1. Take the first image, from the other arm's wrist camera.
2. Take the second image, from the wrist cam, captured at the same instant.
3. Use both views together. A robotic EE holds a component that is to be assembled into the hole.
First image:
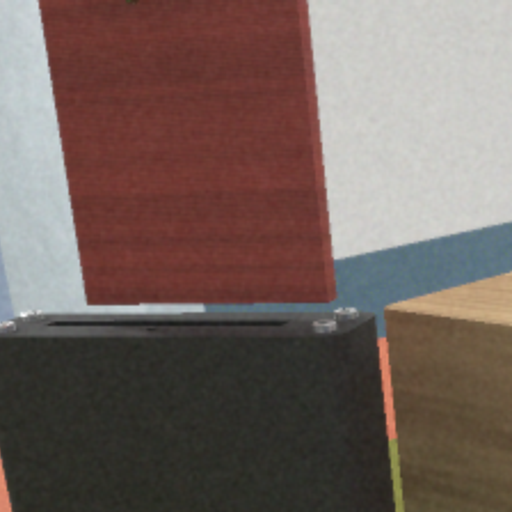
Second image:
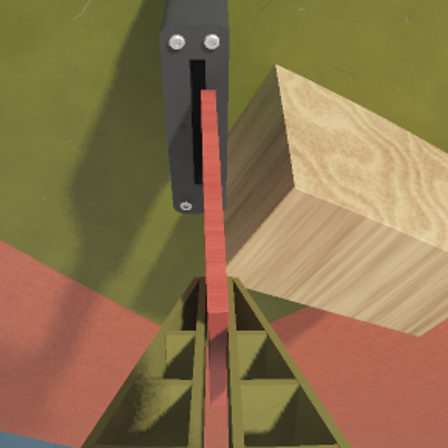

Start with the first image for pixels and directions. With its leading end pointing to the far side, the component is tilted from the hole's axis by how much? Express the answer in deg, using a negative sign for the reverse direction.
-1.9

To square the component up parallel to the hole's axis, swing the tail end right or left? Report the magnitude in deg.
Left, 1.0°

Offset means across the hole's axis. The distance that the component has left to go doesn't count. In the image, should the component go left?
Yes

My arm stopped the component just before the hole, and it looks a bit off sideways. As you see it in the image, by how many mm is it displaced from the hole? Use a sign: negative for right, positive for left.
-9 mm
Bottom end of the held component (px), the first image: (209, 302)
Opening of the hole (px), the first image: (164, 323)
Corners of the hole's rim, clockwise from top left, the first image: (41, 326), (55, 321), (292, 319), (282, 325)
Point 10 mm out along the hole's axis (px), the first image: (156, 272)
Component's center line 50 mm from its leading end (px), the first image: (174, 30)
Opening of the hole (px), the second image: (199, 127)
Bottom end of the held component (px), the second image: (208, 154)
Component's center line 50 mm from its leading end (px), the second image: (213, 274)
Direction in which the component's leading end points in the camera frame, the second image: [-0.04, -0.80, 0.60]
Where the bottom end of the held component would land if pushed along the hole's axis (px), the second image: (209, 147)
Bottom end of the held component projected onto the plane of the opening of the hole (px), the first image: (212, 319)

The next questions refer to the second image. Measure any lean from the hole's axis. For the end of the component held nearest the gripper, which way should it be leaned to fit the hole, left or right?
left

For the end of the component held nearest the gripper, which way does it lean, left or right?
right
